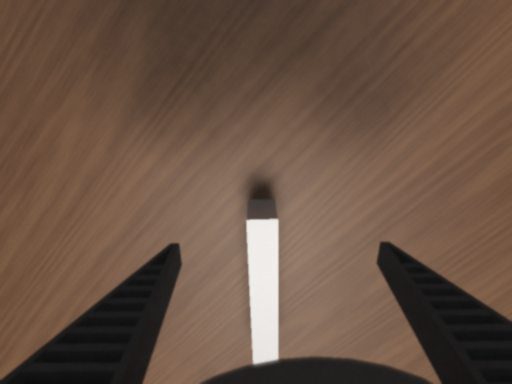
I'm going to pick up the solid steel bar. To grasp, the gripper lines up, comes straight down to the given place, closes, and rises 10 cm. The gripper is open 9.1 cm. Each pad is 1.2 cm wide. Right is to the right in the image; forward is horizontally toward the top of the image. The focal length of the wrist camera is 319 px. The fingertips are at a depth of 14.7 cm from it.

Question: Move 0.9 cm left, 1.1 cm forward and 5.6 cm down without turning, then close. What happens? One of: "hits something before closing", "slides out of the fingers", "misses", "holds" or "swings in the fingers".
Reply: misses

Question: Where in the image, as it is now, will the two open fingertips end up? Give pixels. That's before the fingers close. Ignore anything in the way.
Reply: (184, 185) and (334, 184)

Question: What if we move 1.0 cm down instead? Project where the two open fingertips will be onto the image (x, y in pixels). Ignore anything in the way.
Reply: (185, 241) and (370, 240)

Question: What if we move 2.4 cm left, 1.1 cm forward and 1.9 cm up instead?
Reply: (105, 259) and (337, 257)

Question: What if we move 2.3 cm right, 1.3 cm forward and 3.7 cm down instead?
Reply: (234, 195) and (399, 194)

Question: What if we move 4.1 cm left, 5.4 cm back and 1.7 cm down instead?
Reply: (124, 315) and (281, 314)

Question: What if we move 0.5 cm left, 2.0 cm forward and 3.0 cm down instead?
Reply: (179, 188) and (353, 186)

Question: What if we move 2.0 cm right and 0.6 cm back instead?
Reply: (224, 265) and (418, 263)
